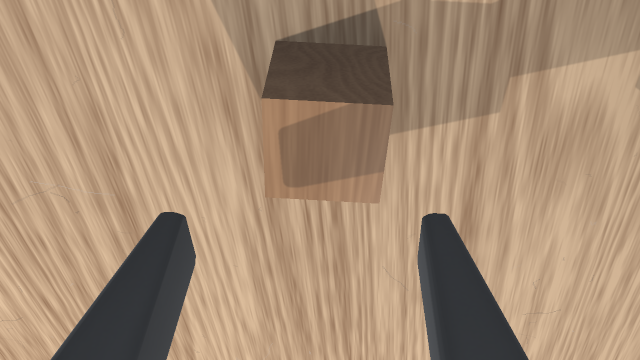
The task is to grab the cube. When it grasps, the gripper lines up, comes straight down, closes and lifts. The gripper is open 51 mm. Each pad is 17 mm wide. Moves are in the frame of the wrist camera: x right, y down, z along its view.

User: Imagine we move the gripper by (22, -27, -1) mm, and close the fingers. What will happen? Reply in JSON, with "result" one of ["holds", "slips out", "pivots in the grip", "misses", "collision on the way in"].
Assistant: {"result": "misses"}

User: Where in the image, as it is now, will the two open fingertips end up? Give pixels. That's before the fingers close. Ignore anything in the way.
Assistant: (288, 116) and (521, 115)

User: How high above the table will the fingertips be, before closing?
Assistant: 33 mm

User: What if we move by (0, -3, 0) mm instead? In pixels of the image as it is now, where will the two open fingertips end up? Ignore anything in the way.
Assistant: (191, 221) and (419, 222)

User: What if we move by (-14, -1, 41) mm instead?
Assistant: (178, 218) and (347, 219)

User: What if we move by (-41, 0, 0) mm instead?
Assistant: (7, 236) and (231, 238)

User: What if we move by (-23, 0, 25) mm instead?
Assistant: (129, 227) and (316, 228)

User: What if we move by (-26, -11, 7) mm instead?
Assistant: (89, 185) and (302, 186)

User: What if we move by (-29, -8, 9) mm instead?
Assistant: (78, 201) and (289, 201)
